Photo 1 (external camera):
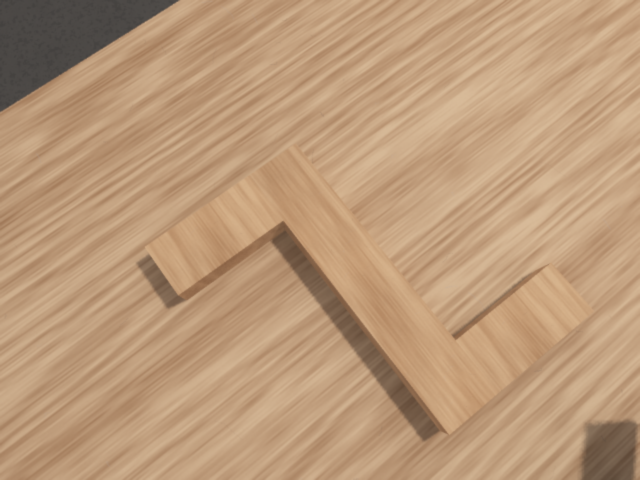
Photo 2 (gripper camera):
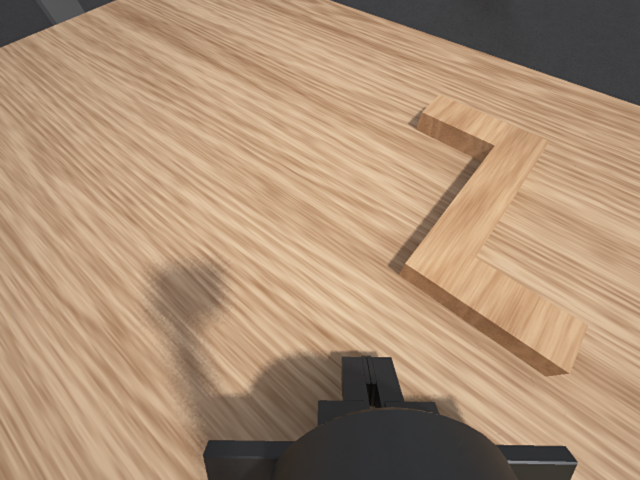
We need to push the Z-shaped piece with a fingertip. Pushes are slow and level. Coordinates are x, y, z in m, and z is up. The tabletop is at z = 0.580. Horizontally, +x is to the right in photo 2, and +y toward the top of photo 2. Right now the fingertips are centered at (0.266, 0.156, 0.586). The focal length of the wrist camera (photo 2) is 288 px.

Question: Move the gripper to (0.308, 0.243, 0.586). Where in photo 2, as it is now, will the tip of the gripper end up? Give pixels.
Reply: (420, 222)

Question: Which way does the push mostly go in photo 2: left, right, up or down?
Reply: up

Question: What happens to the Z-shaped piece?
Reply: It slides, and turns clockwise by about 10° (seen from above).
